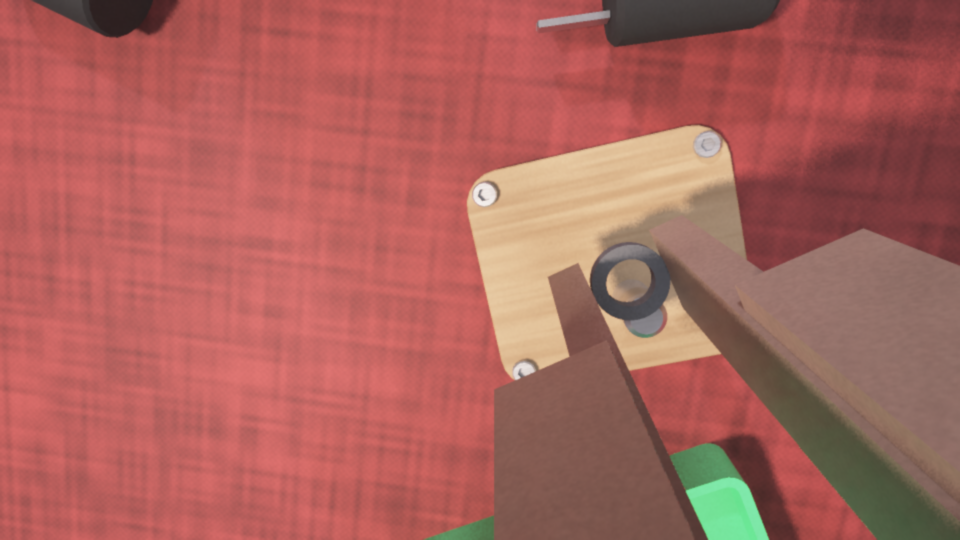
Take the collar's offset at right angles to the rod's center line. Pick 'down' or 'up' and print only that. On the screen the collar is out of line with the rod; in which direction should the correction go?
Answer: down
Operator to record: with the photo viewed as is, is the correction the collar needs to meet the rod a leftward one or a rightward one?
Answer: Rightward
